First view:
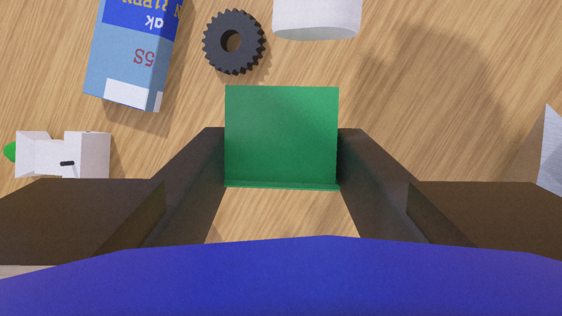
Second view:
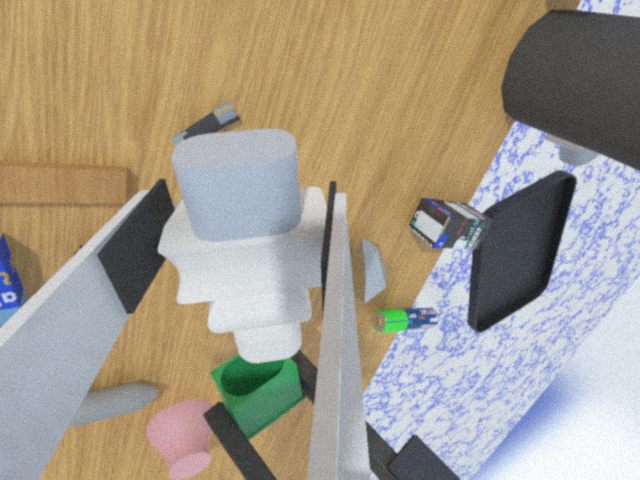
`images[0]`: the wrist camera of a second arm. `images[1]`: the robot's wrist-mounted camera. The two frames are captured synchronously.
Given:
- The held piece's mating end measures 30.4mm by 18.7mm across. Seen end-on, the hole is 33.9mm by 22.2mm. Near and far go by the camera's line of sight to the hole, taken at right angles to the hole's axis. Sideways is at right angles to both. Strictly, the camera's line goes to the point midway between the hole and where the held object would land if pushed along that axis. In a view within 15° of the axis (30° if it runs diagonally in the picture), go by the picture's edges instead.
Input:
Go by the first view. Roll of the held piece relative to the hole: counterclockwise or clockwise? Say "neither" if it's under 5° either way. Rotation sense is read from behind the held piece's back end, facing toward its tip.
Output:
clockwise
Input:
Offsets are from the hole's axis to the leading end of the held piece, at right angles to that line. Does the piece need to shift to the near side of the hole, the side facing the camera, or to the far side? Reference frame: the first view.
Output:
far
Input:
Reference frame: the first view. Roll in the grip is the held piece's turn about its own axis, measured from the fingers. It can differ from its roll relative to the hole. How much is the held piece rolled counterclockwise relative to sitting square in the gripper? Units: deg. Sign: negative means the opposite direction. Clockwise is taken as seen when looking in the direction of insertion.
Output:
13
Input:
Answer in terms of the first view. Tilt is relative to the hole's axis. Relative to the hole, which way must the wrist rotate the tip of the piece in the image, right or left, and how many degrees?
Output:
Right, 3 degrees
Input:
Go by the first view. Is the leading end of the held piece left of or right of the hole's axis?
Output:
right
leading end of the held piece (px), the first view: [314, 34]
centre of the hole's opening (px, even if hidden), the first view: [284, 89]
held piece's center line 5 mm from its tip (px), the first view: [315, 18]
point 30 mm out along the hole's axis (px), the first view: [286, 1]
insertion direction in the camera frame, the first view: [-0.02, 0.99, 0.10]
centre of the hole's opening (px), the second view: [253, 368]
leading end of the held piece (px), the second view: [270, 345]
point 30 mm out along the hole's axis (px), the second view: [241, 332]
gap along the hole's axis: 18 mm
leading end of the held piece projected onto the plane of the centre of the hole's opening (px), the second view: [275, 365]
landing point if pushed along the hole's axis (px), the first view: [312, 88]
